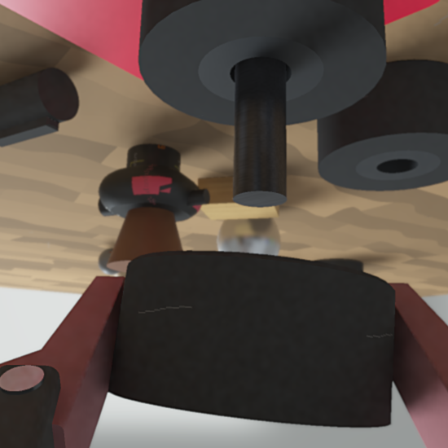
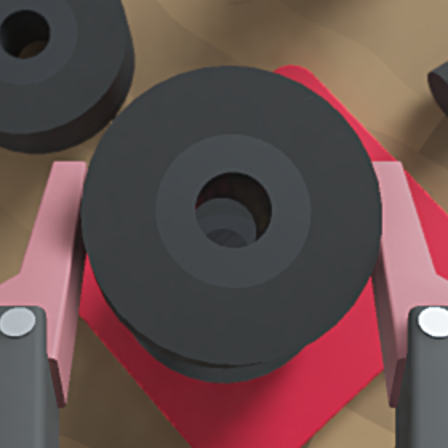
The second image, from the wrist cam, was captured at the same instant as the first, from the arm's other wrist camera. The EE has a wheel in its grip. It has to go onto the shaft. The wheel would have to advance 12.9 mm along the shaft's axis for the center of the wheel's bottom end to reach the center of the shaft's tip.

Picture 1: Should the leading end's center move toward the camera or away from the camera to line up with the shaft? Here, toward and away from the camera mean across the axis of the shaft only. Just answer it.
Toward
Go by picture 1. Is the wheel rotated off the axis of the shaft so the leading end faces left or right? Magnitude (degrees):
Right, 5 degrees
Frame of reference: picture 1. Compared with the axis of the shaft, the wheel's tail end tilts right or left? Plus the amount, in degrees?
Left, 5 degrees
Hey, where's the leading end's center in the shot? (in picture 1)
(259, 278)
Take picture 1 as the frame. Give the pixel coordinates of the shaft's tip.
(259, 199)
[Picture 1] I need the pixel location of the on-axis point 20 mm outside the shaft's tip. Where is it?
(259, 321)
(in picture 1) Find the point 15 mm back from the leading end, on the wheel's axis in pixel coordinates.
(250, 372)
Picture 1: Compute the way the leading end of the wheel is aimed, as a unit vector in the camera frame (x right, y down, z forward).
[0.11, -0.97, 0.23]
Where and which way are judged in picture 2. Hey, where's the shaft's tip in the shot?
(223, 254)
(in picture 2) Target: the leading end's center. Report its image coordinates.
(222, 231)
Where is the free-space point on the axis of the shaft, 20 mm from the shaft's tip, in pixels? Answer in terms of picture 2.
(222, 238)
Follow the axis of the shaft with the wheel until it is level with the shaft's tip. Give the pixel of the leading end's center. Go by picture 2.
(222, 242)
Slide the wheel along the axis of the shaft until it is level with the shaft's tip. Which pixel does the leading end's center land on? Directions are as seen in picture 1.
(259, 203)
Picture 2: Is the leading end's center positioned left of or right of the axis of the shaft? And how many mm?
Left, 0.1 mm
